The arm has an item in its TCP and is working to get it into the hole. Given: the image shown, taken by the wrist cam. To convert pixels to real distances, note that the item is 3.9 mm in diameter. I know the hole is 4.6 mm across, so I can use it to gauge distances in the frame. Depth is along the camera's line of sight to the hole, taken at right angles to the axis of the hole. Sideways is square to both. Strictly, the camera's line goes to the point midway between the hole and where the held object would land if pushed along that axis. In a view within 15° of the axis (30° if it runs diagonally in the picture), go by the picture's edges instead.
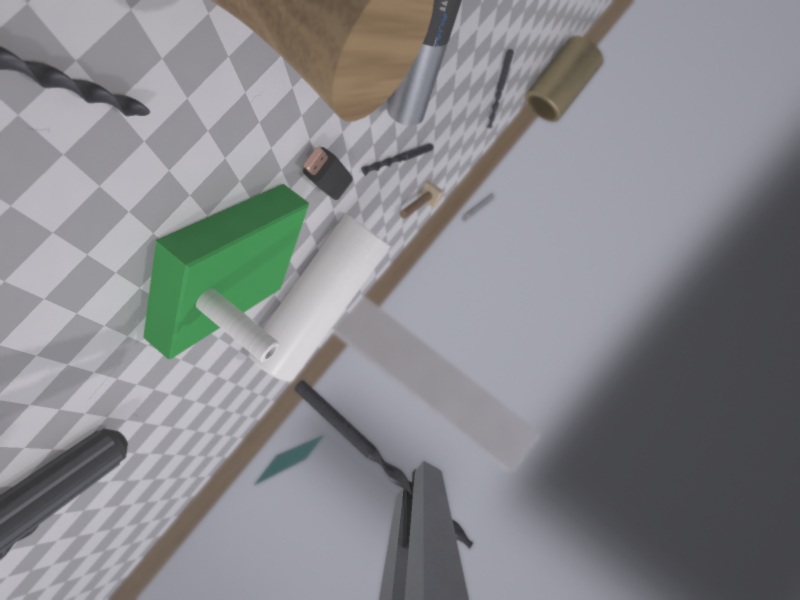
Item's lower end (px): (298, 384)
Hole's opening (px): (270, 352)
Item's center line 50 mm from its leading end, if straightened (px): (442, 505)
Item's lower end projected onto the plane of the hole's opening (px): (264, 355)
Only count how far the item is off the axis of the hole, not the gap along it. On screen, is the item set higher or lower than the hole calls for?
lower
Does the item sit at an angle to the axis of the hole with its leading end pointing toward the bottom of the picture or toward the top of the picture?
Up
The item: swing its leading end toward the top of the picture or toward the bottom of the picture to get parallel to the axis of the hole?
Down
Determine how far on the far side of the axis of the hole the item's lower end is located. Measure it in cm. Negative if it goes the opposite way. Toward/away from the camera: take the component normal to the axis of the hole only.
-0.27
